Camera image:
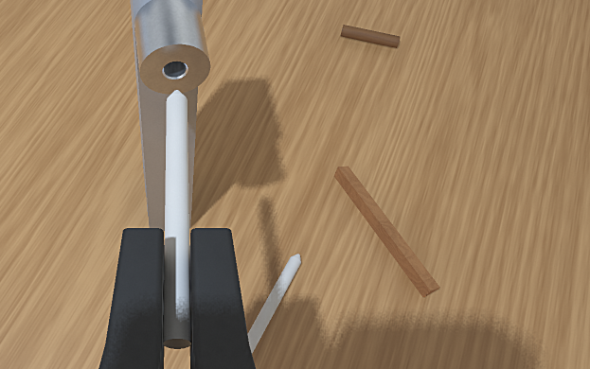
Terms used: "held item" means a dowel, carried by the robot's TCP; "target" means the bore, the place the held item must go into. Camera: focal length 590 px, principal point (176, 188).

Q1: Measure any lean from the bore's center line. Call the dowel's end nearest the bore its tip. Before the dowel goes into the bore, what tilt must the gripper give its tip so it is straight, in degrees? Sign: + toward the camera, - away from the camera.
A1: +5°

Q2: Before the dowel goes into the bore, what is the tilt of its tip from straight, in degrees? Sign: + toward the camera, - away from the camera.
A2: -5°

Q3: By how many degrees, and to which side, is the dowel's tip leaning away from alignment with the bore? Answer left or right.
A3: 6 degrees, right

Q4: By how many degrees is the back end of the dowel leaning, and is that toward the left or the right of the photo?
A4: 6°, toward the left.

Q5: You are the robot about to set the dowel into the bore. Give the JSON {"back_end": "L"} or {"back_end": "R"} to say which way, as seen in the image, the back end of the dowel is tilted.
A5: {"back_end": "L"}
